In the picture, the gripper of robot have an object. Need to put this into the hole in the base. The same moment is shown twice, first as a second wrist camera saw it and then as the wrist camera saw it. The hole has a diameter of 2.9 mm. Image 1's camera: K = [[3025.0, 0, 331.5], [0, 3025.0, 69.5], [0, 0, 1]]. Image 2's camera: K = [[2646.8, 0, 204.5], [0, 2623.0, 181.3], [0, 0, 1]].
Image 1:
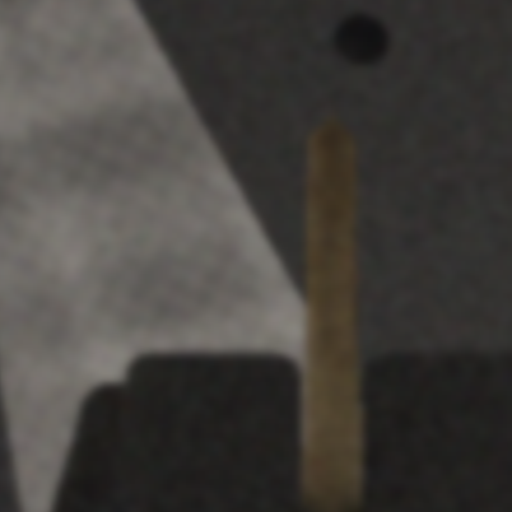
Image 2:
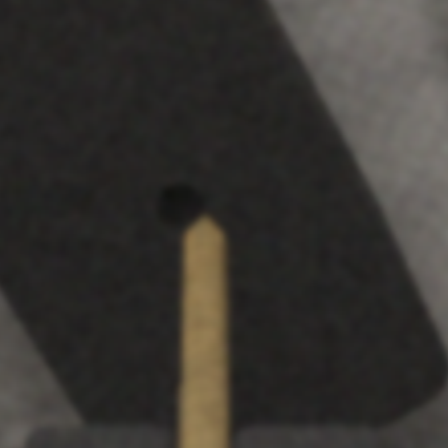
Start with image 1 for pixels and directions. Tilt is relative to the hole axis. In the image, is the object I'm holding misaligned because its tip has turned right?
No
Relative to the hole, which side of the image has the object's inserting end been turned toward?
Left
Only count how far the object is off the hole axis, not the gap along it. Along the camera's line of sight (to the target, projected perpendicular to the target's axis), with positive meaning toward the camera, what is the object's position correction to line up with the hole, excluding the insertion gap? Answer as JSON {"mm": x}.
{"mm": 1.9}
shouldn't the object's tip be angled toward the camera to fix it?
yes
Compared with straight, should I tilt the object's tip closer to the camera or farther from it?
Closer to the camera.
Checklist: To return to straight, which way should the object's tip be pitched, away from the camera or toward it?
The tip should be pitched 2° toward the camera.
